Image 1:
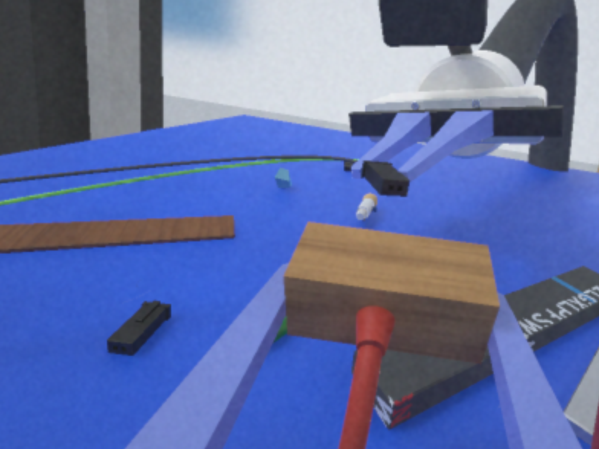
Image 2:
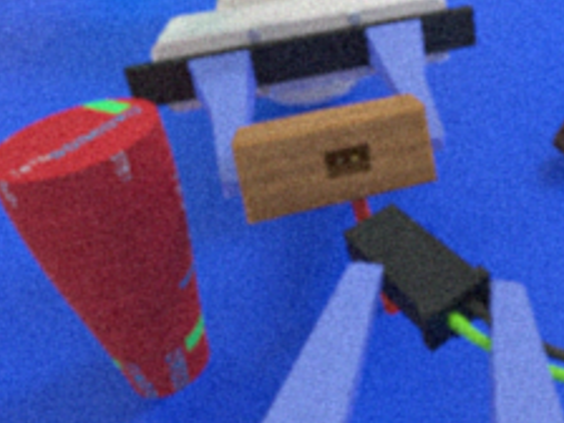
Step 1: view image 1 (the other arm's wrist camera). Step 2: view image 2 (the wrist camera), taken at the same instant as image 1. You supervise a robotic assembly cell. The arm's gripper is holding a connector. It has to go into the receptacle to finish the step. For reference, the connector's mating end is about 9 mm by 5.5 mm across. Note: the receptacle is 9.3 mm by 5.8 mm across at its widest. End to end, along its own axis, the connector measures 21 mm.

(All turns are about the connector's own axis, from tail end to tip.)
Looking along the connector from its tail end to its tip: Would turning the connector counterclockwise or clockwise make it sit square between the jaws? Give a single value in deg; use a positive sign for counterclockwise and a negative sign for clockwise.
-16

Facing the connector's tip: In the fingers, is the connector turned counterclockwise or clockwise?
Clockwise

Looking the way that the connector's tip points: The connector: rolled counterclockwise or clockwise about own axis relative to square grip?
Counterclockwise
